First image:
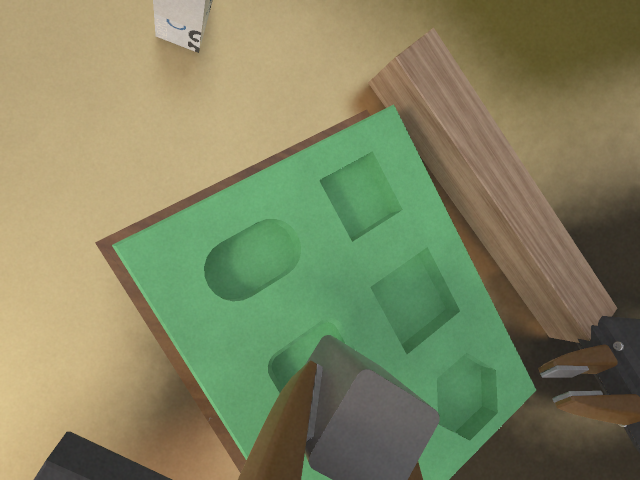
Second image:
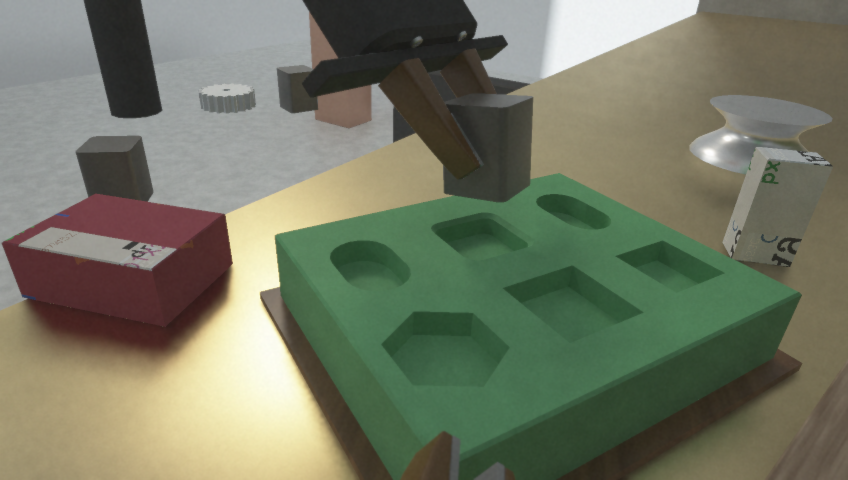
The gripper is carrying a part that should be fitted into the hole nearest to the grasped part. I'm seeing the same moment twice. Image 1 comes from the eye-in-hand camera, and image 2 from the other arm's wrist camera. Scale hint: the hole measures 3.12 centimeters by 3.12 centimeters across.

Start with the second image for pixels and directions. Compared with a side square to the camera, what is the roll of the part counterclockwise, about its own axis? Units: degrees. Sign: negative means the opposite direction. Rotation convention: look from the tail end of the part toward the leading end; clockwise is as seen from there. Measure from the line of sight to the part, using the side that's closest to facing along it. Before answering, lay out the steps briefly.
Across its leading end, its midline runs from [457, 184] to [518, 193]
Square to the camera, that would run from [453, 188] to [521, 188]
So it's rolled about 26° clockwise
Answer: -26
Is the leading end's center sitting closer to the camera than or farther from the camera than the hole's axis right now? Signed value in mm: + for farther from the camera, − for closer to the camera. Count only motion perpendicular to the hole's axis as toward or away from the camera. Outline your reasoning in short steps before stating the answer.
The second image: leading end at [487, 188], hole at [481, 234]
The first image: leading end at [336, 386], hole at [320, 372]
Let g be the gap along the axis, d the offset away from the second image's camera, and s the offset to the right in the second image
s ≈ 0.4 mm
In the second image it looks 19.1 mm out along the axis: 0.88 g + 0.47 d = 19.1
In the first image it looks 7.0 mm out along the axis: 0.43 g - 0.79 d - 0.43 s = 7.0
Solving: g = 20.6 mm, d = 2.1 mm
Answer: 2.1
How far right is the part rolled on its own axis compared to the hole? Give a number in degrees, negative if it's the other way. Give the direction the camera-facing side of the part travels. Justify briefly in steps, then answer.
Across its leading end, its midline runs from [457, 184] to [518, 193]
Matched to the hole, that would run from [467, 180] to [508, 197]
So it's rolled about 27° right
Answer: 27
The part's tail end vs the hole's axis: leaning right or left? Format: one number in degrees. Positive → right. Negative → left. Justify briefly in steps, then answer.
Leading end at [487, 188]
30 mm back along its center line: [487, 115]
If it were straight, that would be at [494, 117]
The difference has a component of 7.2 px left
At about 2.58 px/mm, that's 7.2 / 2.58 = 2.8 mm
Its tail end leans asin(2.8 / 30) = 5° that way, so its leading end points right
Answer: -5
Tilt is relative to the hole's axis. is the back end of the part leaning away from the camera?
yes
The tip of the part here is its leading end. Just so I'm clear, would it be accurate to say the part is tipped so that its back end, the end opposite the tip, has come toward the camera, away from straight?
No
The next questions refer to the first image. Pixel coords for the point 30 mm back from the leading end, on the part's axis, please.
[368, 427]
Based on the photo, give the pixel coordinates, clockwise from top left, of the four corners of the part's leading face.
[325, 331], [387, 370], [346, 440], [280, 403]
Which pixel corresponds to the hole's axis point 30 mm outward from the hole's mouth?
[353, 396]
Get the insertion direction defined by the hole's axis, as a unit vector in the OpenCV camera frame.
[-0.36, 0.07, 0.93]
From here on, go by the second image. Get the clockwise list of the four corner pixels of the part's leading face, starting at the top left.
[440, 193], [473, 175], [532, 183], [504, 203]
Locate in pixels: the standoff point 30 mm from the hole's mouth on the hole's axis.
[488, 168]
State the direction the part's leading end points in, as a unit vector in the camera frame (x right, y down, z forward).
[0.04, 0.92, 0.39]
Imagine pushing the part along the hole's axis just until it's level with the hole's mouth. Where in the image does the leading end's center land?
[482, 232]
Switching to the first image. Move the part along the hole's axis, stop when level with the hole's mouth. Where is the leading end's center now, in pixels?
[315, 371]
